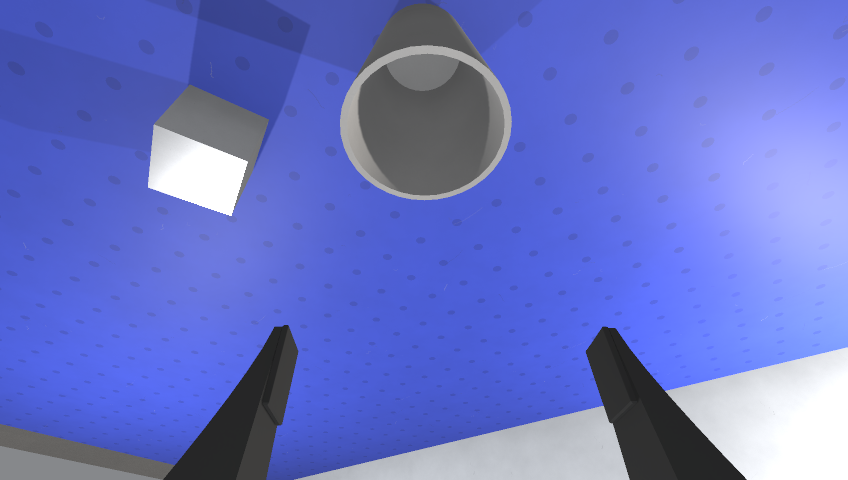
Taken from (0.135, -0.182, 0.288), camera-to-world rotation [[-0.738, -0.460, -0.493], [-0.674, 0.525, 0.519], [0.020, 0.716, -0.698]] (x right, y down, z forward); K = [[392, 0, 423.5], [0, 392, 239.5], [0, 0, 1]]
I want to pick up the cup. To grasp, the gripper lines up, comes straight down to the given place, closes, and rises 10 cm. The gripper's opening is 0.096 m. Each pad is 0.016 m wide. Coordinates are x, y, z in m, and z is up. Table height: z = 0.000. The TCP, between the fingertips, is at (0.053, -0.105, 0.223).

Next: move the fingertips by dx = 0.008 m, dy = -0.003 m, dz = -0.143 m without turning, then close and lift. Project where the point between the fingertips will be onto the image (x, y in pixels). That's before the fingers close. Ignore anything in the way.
(424, 104)

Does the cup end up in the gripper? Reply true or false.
true

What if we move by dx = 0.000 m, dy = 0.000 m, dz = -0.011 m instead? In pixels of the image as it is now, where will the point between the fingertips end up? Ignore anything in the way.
(444, 310)

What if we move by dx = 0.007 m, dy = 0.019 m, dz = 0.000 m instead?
(391, 353)
